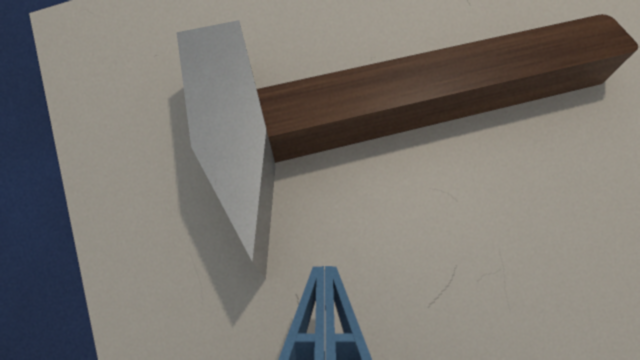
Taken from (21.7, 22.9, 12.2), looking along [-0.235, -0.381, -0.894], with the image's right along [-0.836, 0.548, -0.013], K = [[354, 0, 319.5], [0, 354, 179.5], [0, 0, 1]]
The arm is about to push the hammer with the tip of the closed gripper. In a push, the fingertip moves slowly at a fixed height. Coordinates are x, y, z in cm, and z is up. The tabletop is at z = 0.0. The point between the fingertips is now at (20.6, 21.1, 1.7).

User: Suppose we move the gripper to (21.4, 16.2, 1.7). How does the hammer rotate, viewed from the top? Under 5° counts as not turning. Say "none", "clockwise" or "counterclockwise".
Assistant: clockwise

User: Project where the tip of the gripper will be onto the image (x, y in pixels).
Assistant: (223, 167)
